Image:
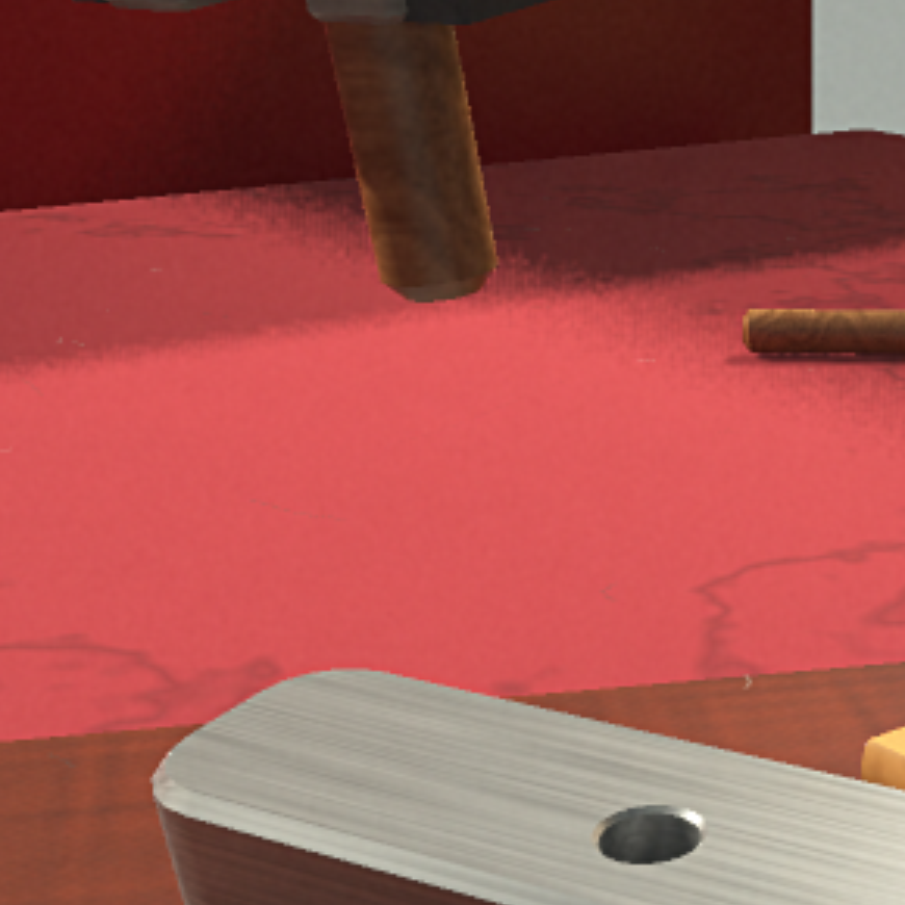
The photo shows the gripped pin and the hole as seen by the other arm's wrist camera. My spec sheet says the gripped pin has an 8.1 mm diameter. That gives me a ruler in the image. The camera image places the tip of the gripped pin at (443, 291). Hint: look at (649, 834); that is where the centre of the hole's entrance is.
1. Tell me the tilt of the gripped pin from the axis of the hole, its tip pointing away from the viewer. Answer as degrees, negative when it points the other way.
-2.4
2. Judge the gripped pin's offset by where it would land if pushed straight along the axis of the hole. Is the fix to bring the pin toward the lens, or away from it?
Toward the lens, 3.5 mm.
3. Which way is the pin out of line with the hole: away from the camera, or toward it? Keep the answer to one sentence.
It is out of line away from the camera.
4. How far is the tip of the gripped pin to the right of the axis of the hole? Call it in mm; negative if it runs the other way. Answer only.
-9.9
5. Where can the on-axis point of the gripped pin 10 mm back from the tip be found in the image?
(411, 134)
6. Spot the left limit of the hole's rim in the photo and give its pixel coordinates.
(597, 840)
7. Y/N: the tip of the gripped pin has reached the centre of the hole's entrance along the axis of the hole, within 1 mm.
No
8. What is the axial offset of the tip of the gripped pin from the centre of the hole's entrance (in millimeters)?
42.5
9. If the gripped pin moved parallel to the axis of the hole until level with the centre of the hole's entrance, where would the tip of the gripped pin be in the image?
(525, 826)
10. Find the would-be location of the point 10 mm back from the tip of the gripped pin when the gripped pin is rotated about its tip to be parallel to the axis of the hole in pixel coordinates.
(419, 134)
